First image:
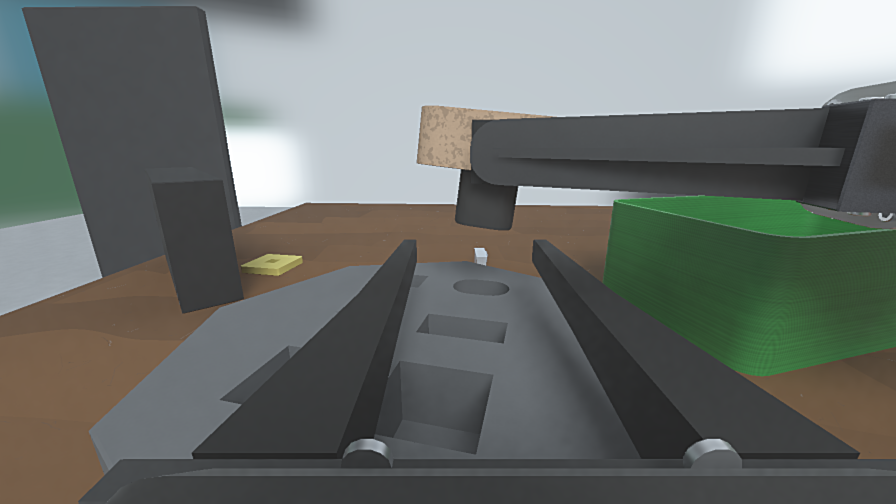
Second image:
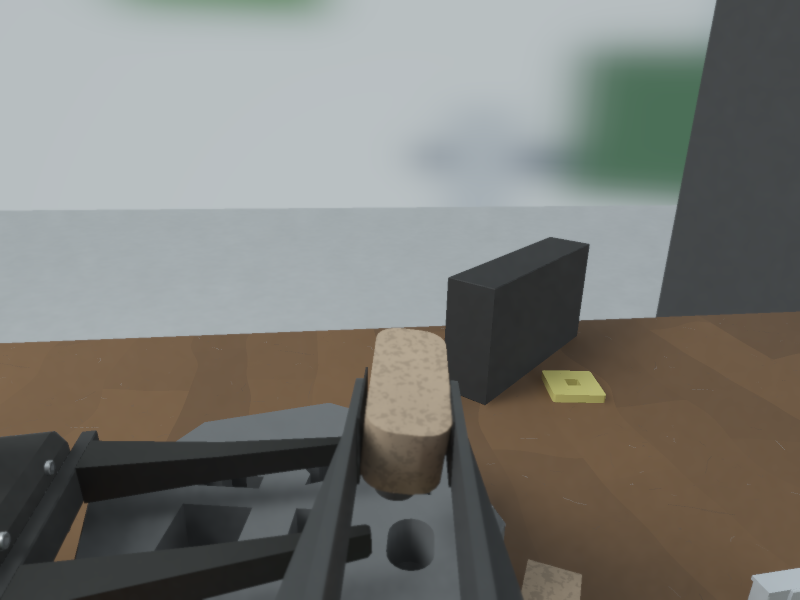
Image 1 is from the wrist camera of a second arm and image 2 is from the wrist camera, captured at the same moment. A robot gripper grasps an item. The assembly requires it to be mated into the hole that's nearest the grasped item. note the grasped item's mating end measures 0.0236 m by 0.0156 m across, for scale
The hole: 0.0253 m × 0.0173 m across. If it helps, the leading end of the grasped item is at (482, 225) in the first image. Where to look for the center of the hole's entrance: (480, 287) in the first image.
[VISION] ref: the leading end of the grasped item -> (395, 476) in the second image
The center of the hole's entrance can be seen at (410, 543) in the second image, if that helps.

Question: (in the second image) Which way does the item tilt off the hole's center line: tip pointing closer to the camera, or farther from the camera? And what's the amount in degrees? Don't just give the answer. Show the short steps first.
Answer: If it were straight, the item would be seen about 52° from end-on
It's seen about 47° from end-on
Its back end leans 52 - 47 = 5° closer to the camera, so its tip points farther from the camera
=> farther, 5°
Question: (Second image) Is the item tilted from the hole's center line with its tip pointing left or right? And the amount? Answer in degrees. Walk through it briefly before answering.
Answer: Tip at (395, 476)
30 mm back along its center line: (405, 405)
If it were straight, that would be at (397, 400)
The difference has a component of 8.7 px right
At about 3.09 px/mm, that's 8.7 / 3.09 = 2.8 mm
Its back end leans asin(2.8 / 30) = 5° that way, so its tip points left
=> left, 5°
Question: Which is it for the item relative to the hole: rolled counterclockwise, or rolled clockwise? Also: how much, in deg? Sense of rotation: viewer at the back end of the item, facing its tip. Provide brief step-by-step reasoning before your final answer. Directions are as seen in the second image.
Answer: Across its tip, its midline runs from (374, 474) to (416, 478)
Matched to the hole, that would run from (374, 473) to (416, 479)
So it's rolled about 2° counterclockwise
=> counterclockwise, 2°
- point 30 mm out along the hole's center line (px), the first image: (482, 221)
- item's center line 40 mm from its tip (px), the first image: (497, 122)
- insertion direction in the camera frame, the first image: [0.00, 0.96, 0.29]
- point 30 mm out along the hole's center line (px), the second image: (413, 474)
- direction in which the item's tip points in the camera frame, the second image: [-0.11, 0.89, 0.44]
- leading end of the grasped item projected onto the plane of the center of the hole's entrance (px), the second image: (394, 544)
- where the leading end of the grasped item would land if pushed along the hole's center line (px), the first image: (480, 292)
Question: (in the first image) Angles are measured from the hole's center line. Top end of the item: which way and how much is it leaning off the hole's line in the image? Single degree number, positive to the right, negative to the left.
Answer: 6°
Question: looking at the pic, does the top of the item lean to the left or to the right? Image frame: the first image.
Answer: right
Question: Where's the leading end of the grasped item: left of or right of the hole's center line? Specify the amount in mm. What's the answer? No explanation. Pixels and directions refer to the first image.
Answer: left, 0.1 mm
